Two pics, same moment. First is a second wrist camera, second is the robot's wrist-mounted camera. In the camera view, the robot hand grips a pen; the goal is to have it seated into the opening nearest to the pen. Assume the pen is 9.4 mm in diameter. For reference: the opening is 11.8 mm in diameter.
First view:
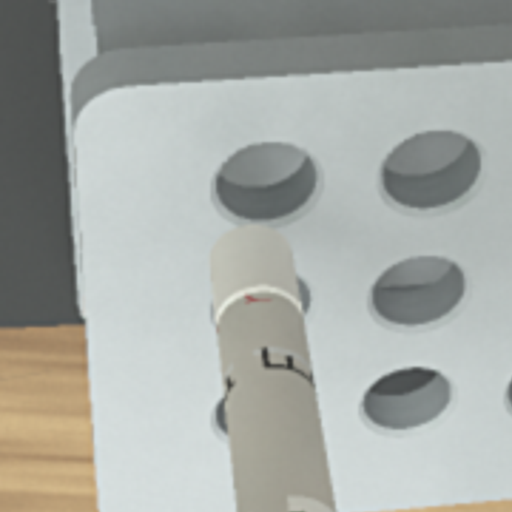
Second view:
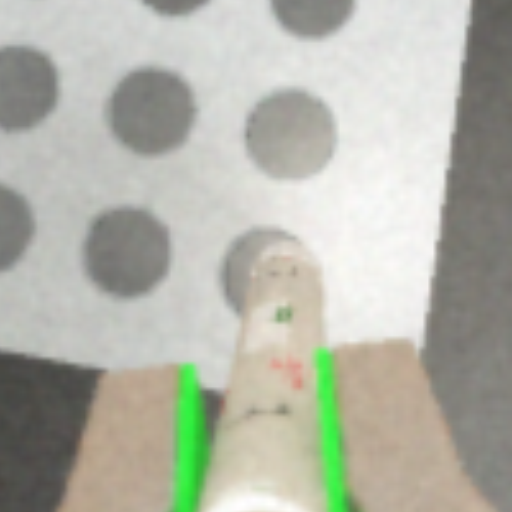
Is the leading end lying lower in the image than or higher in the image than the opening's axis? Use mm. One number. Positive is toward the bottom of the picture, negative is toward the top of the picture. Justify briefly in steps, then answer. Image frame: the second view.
Leading end at (288, 277), opening at (266, 277)
Gap along the axis ≈ 10.4 mm
Pushed straight in, it lands at (291, 275)
Its miss has a component of 2.0 px toward the top of the picture
Scale that way ≈ 7.64 px/mm
Offset = 2.0 / 7.64 = 0.3 mm
So: -0.3
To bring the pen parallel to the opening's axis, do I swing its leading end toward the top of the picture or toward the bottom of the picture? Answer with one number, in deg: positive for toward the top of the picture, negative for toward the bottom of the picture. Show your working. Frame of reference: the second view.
Leading end at (288, 277)
50 mm back along its center line: (280, 355)
If it were straight, that would be at (266, 288)
The difference has a component of 67.8 px toward the bottom of the picture
At about 10.17 px/mm, that's 67.8 / 10.17 = 6.7 mm
Its back end leans asin(6.7 / 50) = 8° that way, so its leading end points toward the top of the picture
So: -8
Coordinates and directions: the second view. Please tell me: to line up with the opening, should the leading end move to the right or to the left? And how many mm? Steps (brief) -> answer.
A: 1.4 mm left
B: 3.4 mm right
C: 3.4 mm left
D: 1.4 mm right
Leading end at (288, 277), opening at (266, 277)
Gap along the axis ≈ 10.4 mm
Pushed straight in, it lands at (291, 275)
Its miss has a component of 25.5 px to the right
Scale that way ≈ 7.43 px/mm
Offset = 25.5 / 7.43 = 3.4 mm
So: C
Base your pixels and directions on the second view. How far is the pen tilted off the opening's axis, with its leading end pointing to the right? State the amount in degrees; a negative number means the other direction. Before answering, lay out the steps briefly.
Leading end at (288, 277)
50 mm back along its center line: (280, 355)
If it were straight, that would be at (266, 288)
The difference has a component of 13.8 px to the right
At about 9.84 px/mm, that's 13.8 / 9.84 = 1.4 mm
Its back end leans asin(1.4 / 50) = 2° that way, so its leading end points to the left
So: -2
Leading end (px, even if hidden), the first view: (250, 254)
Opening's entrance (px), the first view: (267, 186)
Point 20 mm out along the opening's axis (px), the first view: (292, 306)
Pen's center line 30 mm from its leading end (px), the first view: (274, 428)
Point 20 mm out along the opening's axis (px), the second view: (257, 280)
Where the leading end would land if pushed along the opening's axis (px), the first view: (238, 194)
